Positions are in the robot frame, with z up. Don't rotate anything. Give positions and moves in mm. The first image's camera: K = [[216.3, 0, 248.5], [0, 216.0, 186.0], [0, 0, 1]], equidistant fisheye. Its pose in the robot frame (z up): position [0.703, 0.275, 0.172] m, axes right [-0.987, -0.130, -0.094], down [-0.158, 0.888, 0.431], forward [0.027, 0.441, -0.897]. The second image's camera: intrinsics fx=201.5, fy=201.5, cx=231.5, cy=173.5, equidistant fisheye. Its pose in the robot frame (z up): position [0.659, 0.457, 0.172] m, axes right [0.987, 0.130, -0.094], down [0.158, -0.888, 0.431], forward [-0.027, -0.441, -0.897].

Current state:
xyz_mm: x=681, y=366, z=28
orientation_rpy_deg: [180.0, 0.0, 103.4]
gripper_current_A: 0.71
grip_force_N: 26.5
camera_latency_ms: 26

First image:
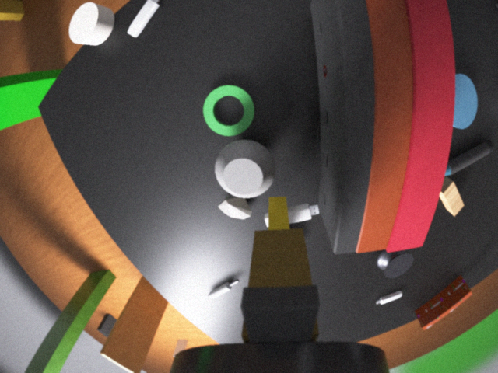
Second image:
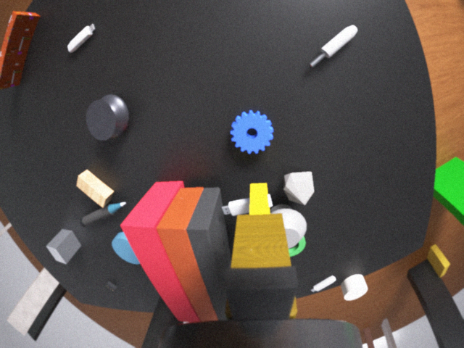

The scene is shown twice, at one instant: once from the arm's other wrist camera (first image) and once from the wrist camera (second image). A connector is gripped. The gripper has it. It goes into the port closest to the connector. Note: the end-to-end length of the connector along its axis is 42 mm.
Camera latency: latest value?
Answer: 26 ms
